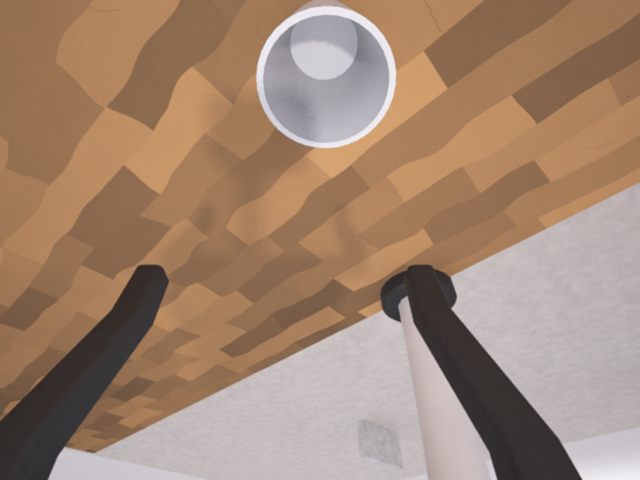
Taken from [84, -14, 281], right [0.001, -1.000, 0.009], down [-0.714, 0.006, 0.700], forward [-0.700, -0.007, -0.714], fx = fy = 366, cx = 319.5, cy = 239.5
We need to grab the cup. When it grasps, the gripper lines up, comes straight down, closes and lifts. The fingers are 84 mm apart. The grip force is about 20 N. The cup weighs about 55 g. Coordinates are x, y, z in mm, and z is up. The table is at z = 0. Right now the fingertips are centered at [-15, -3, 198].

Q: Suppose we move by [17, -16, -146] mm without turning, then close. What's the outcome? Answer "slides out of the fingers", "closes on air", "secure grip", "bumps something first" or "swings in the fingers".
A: secure grip

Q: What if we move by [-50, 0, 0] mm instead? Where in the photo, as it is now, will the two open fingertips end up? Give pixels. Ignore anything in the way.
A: [199, 347] and [387, 346]
